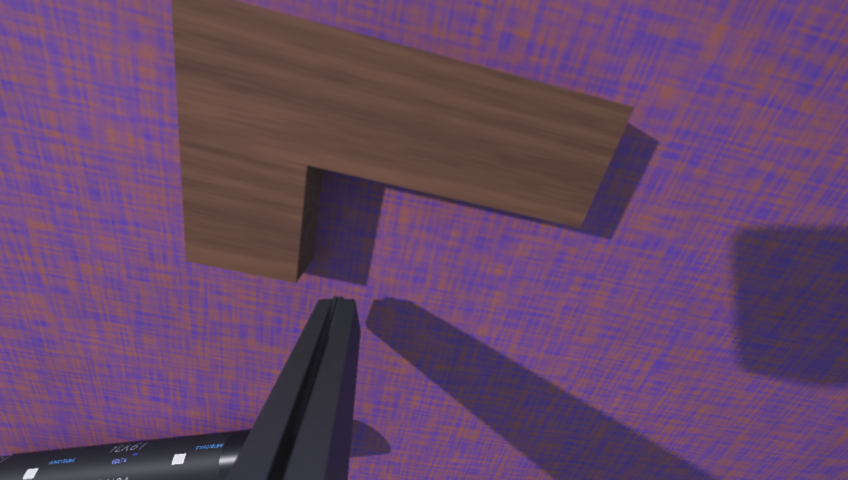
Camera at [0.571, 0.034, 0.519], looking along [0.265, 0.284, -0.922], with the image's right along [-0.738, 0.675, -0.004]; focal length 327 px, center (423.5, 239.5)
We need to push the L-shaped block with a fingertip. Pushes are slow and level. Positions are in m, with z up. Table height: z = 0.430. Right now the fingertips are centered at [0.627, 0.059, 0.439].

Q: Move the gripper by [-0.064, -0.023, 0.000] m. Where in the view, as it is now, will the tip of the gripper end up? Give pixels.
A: [460, 84]

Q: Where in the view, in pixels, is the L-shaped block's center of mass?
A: [364, 143]

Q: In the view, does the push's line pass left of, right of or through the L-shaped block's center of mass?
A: Right of it

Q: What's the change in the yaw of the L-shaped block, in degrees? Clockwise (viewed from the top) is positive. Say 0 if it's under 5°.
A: -29

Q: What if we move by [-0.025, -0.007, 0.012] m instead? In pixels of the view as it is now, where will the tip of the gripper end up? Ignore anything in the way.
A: [379, 262]

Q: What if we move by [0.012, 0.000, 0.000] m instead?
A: [315, 334]

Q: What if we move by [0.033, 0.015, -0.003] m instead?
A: [311, 389]

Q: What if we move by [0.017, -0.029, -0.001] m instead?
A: [223, 279]

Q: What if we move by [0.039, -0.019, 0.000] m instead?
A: [208, 344]

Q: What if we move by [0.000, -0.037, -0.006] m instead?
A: [248, 216]
